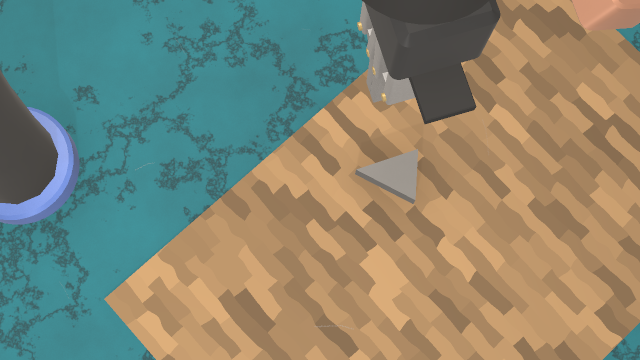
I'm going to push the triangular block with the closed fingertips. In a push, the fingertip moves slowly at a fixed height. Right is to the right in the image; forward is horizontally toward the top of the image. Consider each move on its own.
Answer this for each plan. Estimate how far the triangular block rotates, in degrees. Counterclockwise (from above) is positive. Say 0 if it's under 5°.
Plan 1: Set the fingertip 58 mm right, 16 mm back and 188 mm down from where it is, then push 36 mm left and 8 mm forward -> -31
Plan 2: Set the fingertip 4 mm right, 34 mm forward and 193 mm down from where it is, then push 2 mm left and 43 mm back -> 37
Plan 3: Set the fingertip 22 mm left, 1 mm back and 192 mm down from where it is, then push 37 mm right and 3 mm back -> 0
